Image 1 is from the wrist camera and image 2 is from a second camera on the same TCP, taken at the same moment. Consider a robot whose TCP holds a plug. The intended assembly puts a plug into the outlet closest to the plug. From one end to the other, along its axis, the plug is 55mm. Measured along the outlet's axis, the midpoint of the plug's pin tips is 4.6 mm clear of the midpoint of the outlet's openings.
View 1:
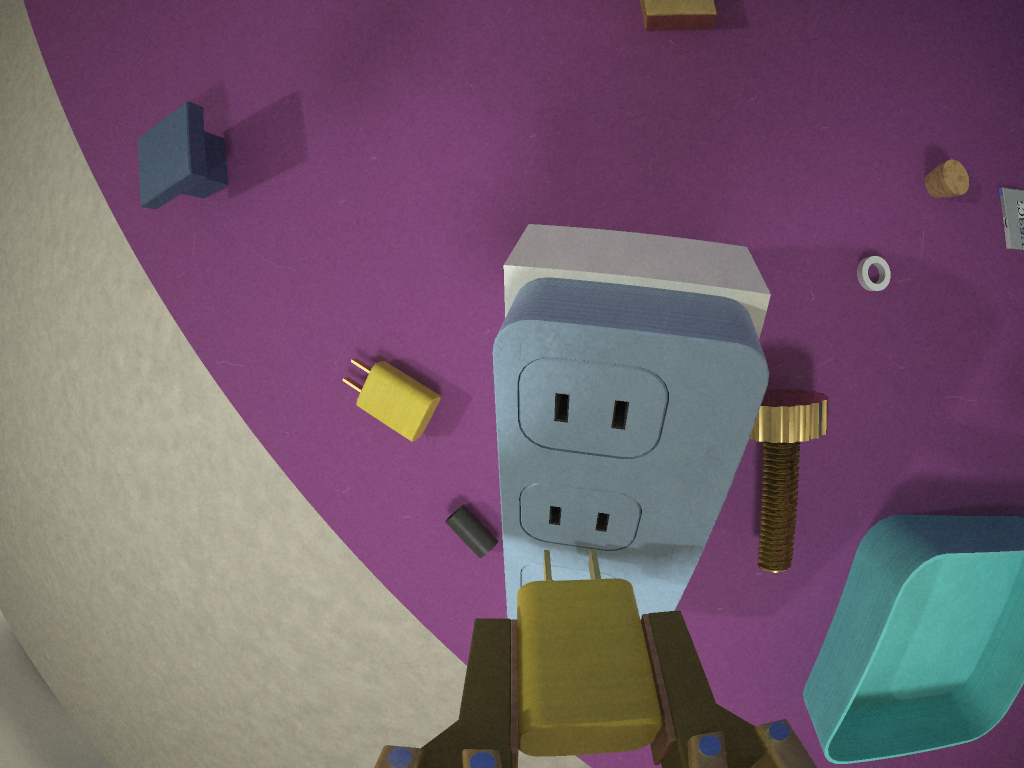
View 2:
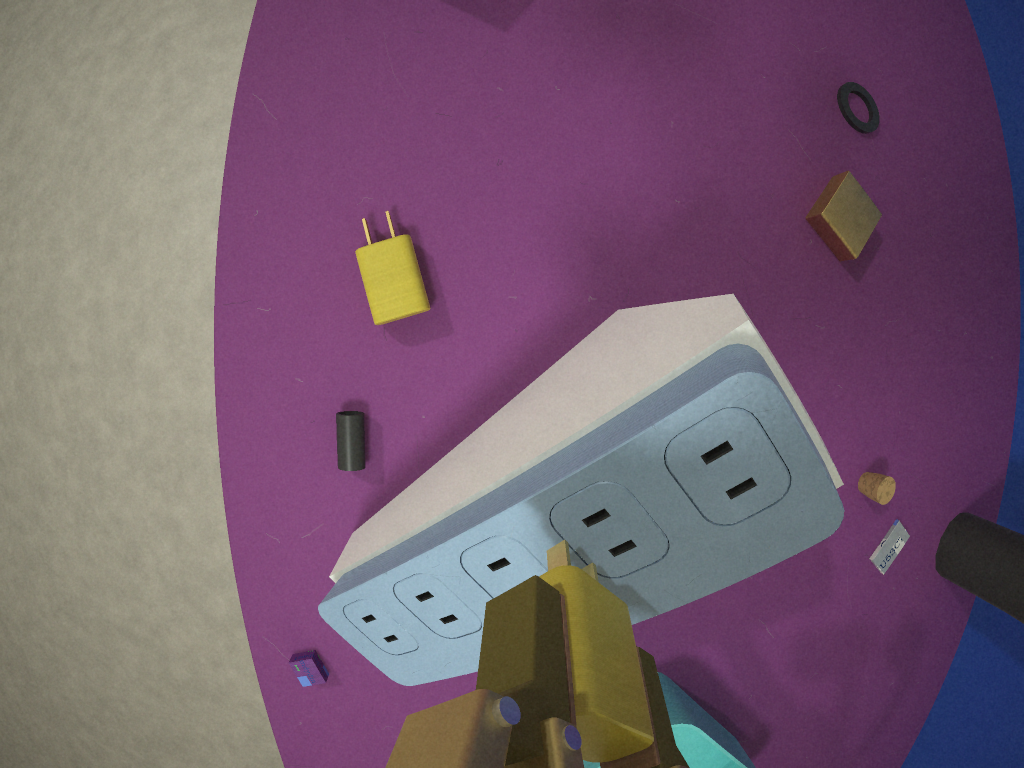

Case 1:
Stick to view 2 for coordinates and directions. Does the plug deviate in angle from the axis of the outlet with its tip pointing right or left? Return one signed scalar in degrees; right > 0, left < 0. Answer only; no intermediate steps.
-16
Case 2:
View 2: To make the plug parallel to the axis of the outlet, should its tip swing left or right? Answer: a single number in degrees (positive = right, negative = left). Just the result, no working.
16
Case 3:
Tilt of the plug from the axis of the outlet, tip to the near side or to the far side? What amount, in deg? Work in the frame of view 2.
near side, 1°
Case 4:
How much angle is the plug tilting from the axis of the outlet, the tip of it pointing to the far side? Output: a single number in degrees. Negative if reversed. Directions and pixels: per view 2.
-1
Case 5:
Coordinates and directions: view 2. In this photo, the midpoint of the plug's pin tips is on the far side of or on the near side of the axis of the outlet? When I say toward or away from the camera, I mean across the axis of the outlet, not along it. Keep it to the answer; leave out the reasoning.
far side
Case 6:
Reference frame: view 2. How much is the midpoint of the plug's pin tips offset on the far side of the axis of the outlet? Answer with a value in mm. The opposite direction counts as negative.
8
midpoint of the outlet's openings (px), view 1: (578, 519)
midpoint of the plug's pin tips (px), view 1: (569, 556)
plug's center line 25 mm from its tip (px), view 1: (577, 628)
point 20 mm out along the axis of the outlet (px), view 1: (567, 582)
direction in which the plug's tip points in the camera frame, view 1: [0.00, -0.45, 0.89]
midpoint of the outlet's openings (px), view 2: (609, 533)
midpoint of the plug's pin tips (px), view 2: (571, 557)
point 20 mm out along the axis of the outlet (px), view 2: (599, 584)
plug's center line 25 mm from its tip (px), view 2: (580, 629)
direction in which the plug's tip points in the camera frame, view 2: [0.00, -0.45, 0.89]
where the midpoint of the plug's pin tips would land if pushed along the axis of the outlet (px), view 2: (574, 546)
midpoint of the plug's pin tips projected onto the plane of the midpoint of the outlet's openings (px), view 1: (571, 543)
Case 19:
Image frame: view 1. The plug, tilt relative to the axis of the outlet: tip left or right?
left
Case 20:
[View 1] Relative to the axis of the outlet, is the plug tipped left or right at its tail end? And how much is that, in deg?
right, 12°
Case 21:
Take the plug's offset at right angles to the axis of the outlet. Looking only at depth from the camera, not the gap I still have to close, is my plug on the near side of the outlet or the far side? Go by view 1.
It's on the far side.
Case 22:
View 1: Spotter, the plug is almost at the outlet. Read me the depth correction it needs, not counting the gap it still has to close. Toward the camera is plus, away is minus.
+12 mm
